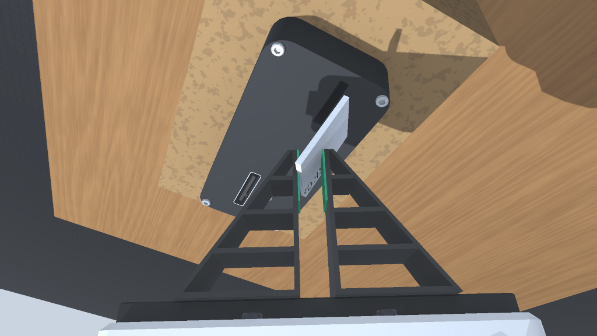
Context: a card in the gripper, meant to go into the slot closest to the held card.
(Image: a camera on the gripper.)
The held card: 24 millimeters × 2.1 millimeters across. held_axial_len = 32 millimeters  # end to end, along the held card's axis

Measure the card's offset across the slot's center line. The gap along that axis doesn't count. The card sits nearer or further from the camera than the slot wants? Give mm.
Nearer, 12.8 mm.
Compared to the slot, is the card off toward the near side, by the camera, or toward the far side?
Toward the near side, 12.8 mm.
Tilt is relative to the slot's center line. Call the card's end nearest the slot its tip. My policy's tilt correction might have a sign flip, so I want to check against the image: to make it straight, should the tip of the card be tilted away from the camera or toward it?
The tip should be tilted away from the camera.
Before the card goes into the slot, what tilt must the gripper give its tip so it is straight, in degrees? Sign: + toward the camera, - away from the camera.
-15°
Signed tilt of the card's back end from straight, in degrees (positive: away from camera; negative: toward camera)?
+15°
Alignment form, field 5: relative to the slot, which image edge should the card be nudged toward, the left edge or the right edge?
Left edge
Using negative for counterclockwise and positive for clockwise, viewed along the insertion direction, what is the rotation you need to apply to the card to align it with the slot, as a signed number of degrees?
+25°
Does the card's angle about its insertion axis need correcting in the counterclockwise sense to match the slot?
No.
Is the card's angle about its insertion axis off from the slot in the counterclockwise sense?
Yes.
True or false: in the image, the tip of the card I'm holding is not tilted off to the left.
True
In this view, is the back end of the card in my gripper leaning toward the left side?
Yes
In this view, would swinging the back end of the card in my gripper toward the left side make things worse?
Yes
